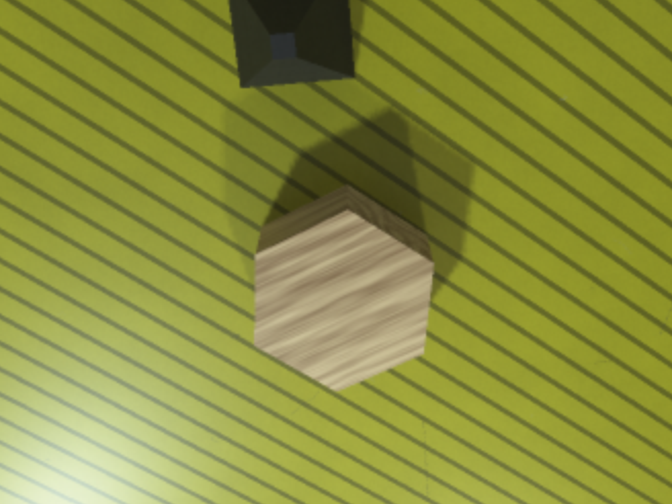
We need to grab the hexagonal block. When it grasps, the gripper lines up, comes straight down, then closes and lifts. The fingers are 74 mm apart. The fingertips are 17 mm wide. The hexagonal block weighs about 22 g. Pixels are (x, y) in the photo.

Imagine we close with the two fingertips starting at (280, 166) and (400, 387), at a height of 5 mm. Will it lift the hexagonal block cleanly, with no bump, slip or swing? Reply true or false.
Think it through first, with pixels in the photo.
Way in: clear.
The fingers overlap it by 15 mm from their tips.
Width at the pads: 44 mm
Once gripped, the pads press on it head-on.
Weight: about 22 g
Center of mass: (341, 289), 1 mm horizontally from the middle of where it's gripped
The pads can hold that.
Answer: true
